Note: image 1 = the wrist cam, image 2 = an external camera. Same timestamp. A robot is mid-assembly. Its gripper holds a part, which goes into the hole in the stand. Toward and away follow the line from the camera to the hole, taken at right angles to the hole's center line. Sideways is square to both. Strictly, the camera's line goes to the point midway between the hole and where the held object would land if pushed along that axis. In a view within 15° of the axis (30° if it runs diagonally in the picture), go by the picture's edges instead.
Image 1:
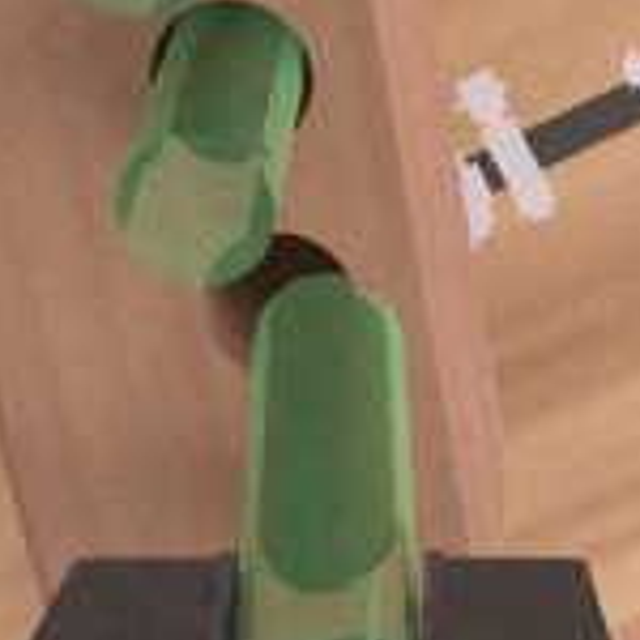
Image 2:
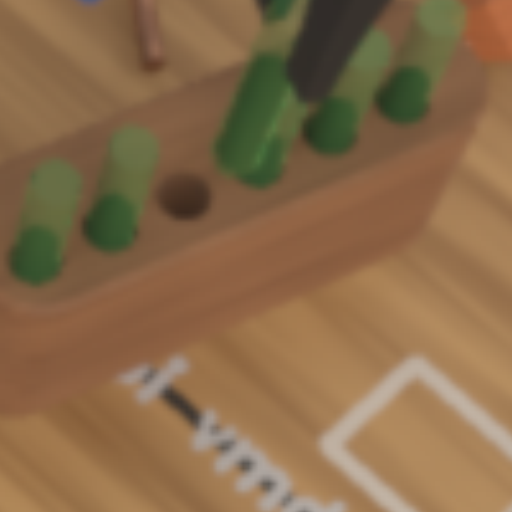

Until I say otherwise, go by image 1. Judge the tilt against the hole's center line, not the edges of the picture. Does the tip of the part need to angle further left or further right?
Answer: Further right

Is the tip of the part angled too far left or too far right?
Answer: Too far left

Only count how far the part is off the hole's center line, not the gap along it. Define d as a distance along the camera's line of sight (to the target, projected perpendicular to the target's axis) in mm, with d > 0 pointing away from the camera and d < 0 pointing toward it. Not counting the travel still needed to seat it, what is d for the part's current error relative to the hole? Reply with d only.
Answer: -4.9

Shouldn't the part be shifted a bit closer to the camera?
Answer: No

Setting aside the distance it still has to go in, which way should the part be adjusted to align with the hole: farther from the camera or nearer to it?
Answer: Farther

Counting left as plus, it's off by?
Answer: -3.3 mm
